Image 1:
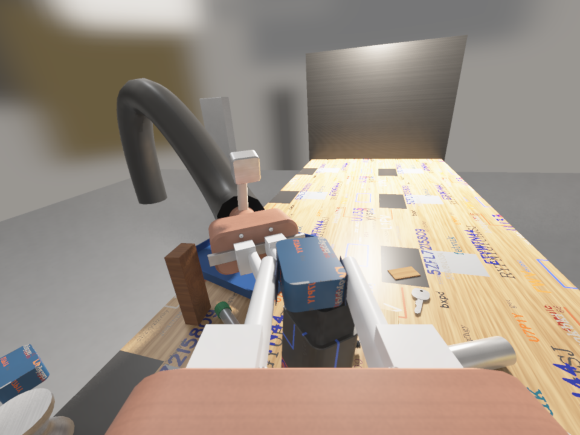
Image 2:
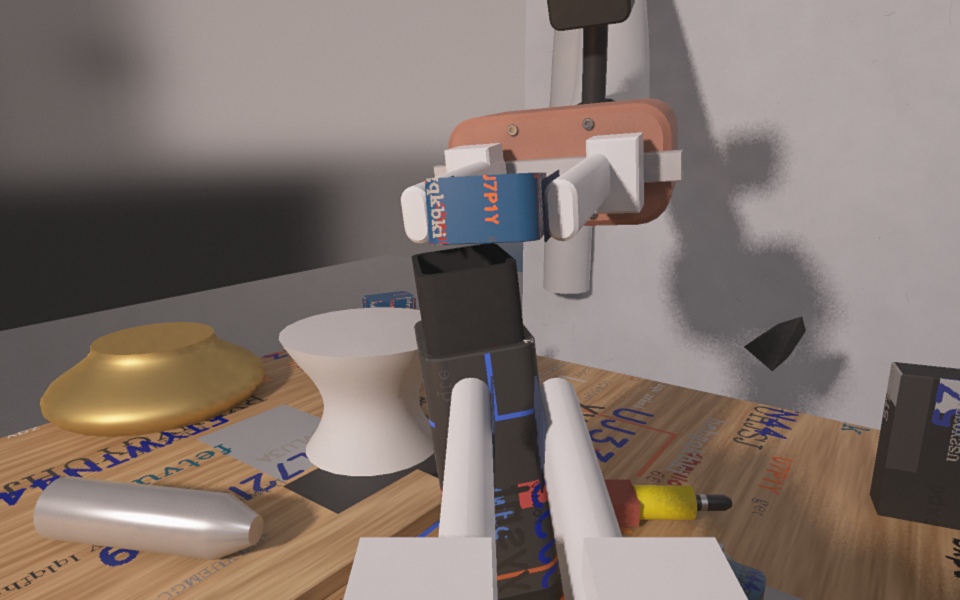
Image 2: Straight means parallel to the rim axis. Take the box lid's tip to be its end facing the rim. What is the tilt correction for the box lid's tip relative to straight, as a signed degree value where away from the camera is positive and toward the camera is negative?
+4°

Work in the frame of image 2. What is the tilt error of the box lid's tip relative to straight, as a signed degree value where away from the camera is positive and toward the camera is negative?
-4°

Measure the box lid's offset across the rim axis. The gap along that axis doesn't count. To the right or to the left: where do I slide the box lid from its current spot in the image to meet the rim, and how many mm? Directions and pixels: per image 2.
To the left, 11.5 mm

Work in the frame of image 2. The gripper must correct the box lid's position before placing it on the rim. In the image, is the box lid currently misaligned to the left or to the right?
To the right

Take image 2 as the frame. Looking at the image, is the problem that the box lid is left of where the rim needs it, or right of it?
It's right of it.

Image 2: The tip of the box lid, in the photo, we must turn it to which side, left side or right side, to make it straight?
right

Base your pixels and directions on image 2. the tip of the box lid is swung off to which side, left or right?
left
